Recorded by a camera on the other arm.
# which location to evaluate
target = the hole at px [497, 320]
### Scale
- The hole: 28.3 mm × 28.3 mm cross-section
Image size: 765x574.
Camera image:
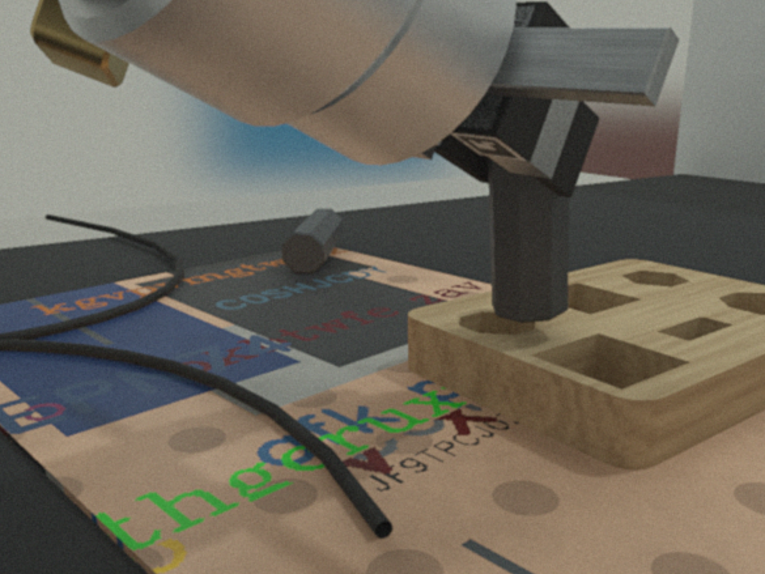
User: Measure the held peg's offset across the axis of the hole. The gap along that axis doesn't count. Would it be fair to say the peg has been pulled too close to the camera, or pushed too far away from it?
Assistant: pulled
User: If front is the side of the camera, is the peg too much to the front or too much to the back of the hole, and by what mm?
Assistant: Too much to the front, 13.5 mm.
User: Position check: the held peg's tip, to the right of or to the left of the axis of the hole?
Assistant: Right
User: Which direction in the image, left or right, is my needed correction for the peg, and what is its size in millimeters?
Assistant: Left, 11.0 mm
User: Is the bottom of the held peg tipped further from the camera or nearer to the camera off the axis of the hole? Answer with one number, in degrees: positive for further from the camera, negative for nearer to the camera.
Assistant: 4
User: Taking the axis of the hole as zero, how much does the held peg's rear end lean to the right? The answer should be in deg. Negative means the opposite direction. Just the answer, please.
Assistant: -4
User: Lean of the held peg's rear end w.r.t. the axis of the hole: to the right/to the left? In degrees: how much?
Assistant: Left, 4 degrees
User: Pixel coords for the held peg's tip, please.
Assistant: (529, 310)
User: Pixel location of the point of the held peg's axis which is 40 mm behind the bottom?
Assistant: (528, 197)
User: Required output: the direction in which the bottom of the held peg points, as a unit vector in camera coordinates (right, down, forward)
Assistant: [0.08, 0.93, 0.36]
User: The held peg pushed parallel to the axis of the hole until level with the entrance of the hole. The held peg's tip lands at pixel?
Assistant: (527, 334)
